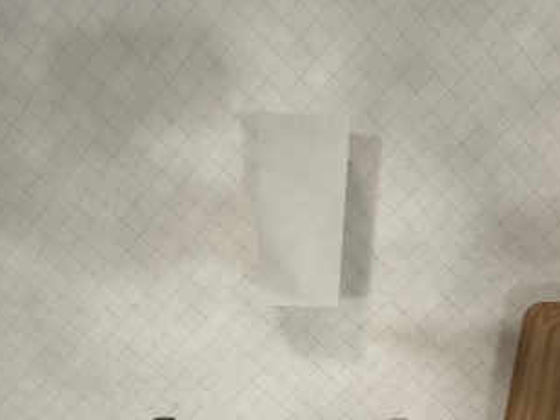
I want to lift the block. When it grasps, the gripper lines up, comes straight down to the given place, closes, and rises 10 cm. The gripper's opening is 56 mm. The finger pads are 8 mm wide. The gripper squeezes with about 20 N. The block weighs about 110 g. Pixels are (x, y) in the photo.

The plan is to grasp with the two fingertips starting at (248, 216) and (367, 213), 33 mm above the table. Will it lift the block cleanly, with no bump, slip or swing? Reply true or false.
true
